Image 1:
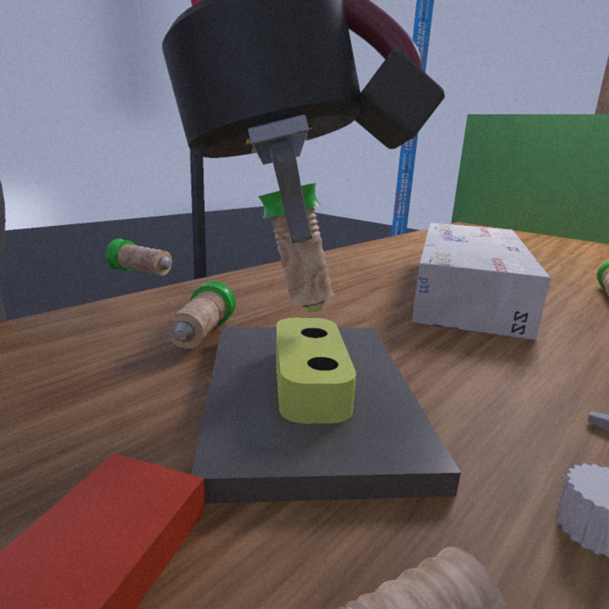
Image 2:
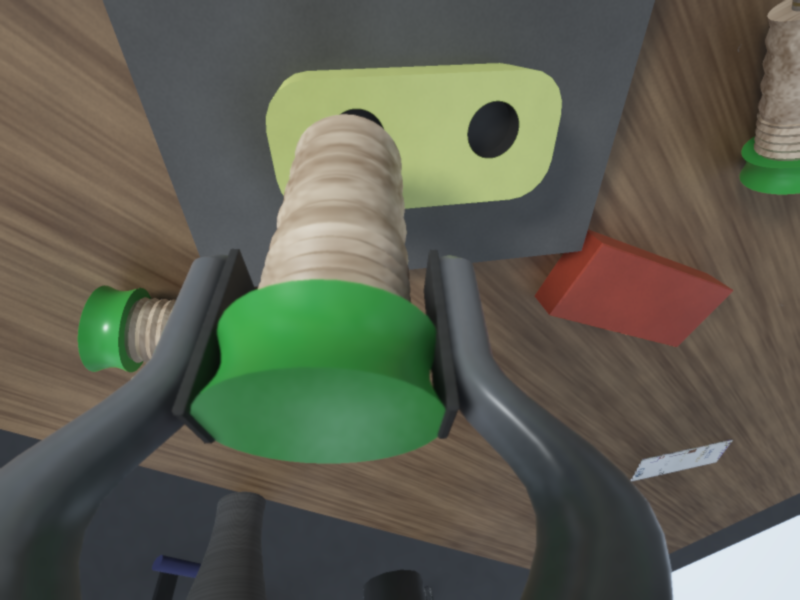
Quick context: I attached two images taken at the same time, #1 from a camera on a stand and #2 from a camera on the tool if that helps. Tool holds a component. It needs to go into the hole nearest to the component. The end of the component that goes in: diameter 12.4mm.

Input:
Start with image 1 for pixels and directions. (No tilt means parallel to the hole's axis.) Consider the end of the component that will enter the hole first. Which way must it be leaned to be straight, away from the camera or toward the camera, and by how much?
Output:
Away from the camera, 6°
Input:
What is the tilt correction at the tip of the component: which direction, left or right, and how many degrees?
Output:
Left, 16°
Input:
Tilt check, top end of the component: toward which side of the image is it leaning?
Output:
Left
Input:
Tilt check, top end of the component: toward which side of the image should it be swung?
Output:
Right
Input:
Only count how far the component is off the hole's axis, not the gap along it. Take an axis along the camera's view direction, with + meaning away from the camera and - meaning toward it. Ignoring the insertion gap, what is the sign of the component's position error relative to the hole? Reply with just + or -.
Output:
+
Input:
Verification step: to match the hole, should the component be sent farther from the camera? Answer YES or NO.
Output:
NO
